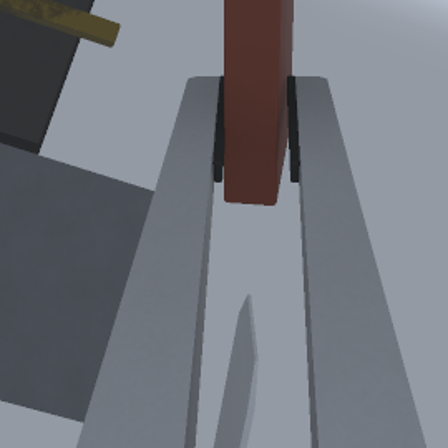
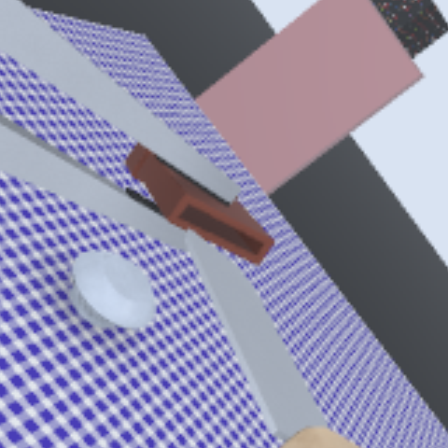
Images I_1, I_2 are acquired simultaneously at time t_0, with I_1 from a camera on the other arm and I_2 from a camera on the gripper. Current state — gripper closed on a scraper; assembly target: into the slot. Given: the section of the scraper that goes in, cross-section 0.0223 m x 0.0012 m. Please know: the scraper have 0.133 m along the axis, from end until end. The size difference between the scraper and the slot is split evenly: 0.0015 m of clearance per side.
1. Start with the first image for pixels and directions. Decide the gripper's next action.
Tilt the scraper's rear end 8° right and 6° toward the camera, pivoting on its leading end. Twist it 12° counterclockwise, as seen from its rear end. Move the scraper 13 mm away from the camera. Then guide it straight in.
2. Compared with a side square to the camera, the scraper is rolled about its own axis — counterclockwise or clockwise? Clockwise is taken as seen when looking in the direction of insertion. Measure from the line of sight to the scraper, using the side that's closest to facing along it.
clockwise
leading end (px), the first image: (252, 326)
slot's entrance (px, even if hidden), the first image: (259, 162)
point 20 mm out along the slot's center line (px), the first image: (258, 254)
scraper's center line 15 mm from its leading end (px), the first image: (240, 385)
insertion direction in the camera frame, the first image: [0.02, -0.95, -0.32]
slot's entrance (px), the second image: (224, 232)
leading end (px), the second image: (212, 247)
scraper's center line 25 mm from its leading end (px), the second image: (243, 309)
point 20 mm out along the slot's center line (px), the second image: (246, 260)
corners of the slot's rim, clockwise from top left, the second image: (188, 205), (265, 244), (256, 256), (179, 218)
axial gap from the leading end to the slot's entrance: 26 mm
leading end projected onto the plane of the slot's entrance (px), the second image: (184, 209)
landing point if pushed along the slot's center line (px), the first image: (254, 198)
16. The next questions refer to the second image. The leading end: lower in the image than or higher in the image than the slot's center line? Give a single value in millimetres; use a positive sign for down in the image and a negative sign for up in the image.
-9
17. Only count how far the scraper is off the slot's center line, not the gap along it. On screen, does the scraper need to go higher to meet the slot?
No
